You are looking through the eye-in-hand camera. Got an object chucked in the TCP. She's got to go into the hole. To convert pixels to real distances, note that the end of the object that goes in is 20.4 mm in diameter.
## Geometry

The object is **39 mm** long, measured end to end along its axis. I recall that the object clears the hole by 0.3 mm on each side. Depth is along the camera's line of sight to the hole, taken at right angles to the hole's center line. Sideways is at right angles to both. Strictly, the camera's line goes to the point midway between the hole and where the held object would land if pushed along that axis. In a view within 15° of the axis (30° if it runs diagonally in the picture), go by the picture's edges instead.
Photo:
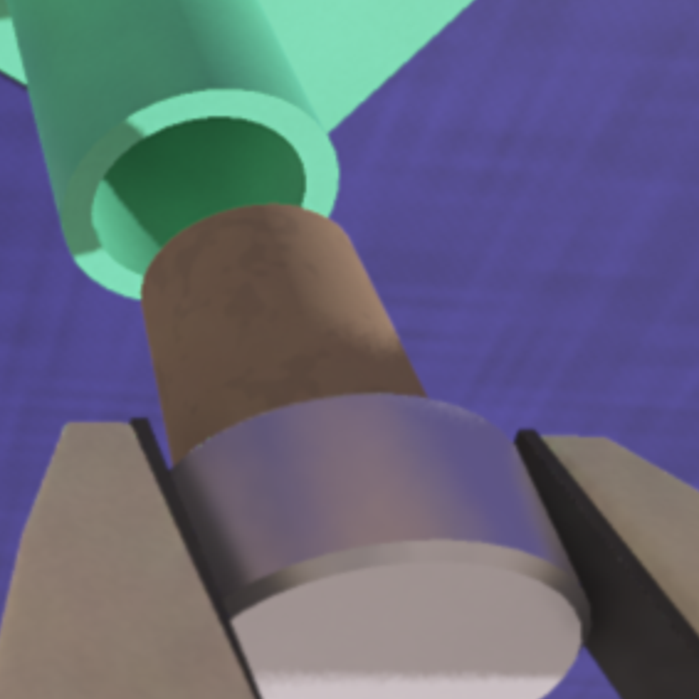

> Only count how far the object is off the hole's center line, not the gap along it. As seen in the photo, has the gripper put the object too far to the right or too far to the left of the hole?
It has put it too far to the right.
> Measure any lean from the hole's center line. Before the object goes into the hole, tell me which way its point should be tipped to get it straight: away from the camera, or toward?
Away
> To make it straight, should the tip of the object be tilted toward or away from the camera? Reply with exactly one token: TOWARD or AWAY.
AWAY
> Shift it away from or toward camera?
Away
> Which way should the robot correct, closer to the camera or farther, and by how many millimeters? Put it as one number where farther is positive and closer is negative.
+3.3 mm
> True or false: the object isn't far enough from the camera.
True
